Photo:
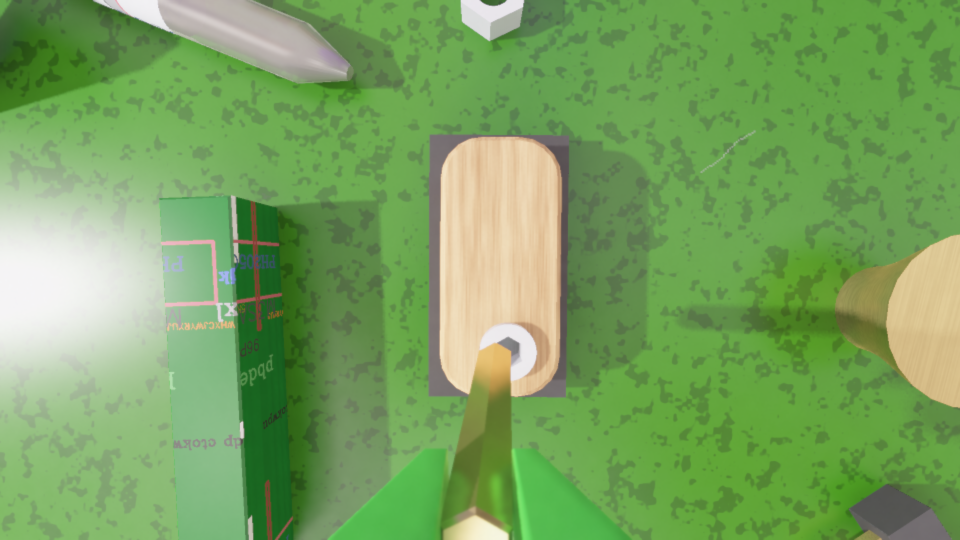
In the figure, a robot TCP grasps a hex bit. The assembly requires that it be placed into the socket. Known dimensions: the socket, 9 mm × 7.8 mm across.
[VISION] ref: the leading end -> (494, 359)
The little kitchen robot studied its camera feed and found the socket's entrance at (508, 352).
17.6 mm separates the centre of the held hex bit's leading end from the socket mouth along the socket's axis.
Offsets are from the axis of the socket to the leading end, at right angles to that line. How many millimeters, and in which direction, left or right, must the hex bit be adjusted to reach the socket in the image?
4 mm, right
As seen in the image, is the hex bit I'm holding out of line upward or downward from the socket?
upward
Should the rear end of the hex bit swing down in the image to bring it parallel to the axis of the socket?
No
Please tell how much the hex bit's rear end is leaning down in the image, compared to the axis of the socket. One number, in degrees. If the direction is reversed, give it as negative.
6
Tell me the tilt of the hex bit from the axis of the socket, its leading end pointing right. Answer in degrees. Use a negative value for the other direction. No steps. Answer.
4
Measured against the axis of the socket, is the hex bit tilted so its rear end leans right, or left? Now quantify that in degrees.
Left, 4 degrees
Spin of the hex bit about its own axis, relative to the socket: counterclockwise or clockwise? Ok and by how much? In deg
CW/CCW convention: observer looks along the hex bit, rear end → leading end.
0 degrees
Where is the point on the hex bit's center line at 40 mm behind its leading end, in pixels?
(482, 480)
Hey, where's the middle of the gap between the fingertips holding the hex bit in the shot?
(480, 470)
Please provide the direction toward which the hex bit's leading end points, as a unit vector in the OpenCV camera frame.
[0.08, -0.14, 0.99]
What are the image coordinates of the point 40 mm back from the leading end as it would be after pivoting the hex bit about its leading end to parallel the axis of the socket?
(508, 445)
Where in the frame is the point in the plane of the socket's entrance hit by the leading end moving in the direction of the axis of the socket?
(492, 342)
